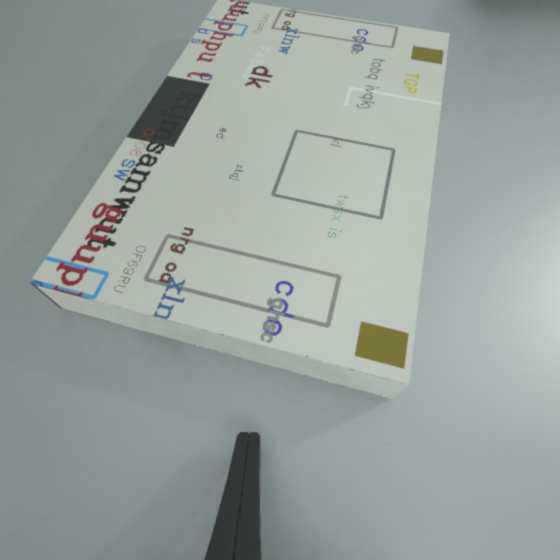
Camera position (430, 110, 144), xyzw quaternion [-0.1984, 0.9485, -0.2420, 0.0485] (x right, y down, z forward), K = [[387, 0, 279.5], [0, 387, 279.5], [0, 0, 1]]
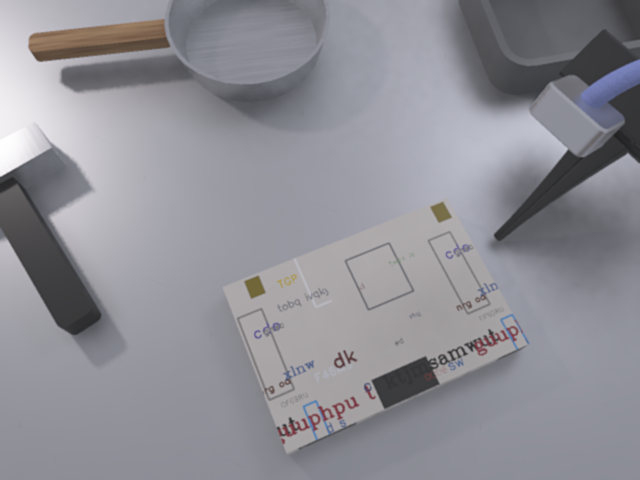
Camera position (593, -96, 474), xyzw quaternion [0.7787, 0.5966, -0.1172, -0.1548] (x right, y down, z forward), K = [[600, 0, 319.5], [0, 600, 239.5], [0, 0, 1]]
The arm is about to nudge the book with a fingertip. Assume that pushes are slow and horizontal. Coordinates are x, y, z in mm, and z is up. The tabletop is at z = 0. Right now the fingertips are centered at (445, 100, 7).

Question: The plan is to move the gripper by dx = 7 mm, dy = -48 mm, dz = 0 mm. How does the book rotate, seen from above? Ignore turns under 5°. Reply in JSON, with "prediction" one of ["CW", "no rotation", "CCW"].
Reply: {"prediction": "no rotation"}
